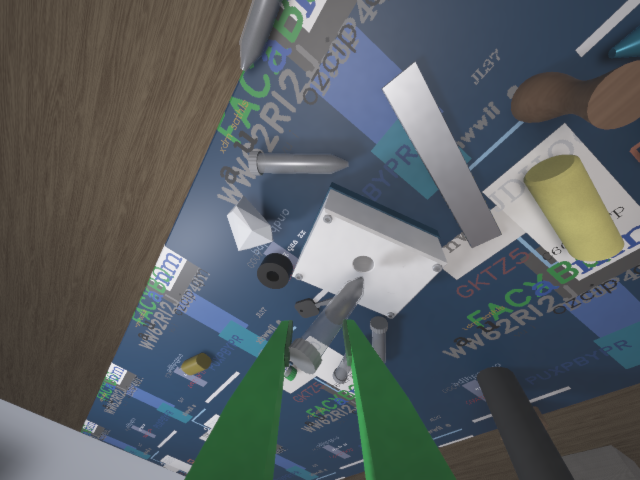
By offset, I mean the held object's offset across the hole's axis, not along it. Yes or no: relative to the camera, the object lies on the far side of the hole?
Yes

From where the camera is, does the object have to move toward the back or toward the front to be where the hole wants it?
front

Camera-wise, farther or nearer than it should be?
Farther

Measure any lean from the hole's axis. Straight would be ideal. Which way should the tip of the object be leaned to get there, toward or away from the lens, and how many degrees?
Toward the lens, 2.7°

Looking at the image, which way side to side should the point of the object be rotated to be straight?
Left

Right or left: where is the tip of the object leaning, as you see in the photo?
right
